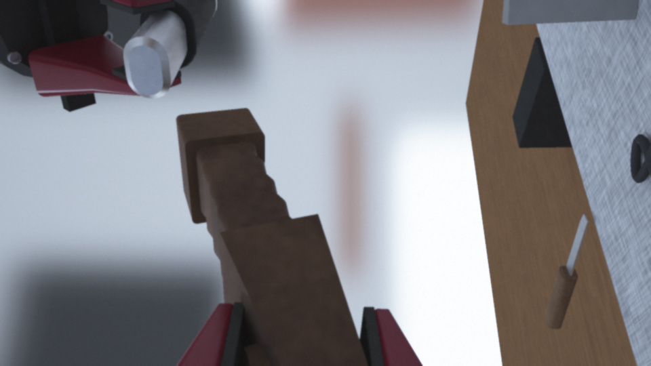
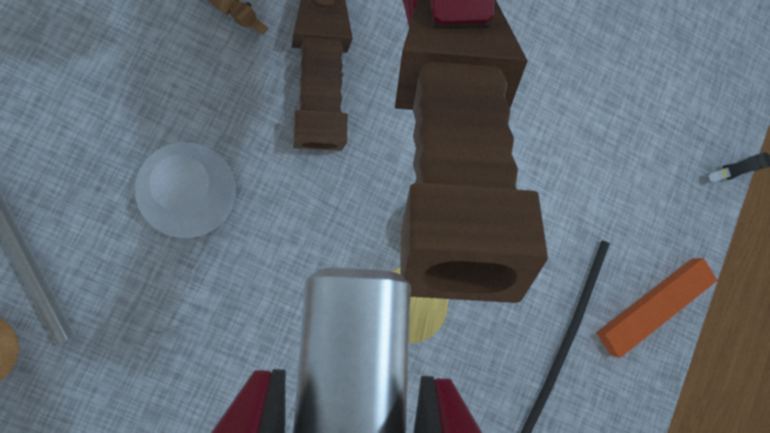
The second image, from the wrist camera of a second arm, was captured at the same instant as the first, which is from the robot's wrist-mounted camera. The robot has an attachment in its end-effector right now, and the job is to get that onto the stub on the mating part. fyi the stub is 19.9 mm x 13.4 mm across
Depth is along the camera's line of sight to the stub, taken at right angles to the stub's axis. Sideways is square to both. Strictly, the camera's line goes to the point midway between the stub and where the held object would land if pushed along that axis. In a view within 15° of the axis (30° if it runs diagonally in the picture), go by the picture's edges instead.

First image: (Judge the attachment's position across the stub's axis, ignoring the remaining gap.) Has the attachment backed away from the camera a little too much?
Yes
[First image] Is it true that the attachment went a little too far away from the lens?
Yes
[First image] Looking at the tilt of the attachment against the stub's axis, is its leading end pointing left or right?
Left
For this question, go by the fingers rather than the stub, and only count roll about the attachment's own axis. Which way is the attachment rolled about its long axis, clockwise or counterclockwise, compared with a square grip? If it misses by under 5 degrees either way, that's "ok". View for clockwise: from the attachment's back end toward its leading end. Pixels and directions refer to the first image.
ok
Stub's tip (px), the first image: [146, 71]
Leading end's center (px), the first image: [216, 151]
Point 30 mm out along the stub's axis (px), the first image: [118, 114]
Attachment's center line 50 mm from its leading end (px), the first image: [256, 248]
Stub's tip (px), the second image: [358, 273]
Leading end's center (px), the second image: [469, 278]
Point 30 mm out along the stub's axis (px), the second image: [366, 127]
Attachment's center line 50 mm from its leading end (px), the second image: [459, 115]
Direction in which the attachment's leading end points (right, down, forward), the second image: [-0.02, 0.83, -0.56]
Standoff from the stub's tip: 4 mm
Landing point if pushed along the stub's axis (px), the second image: [469, 294]
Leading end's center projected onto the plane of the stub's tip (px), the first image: [217, 146]
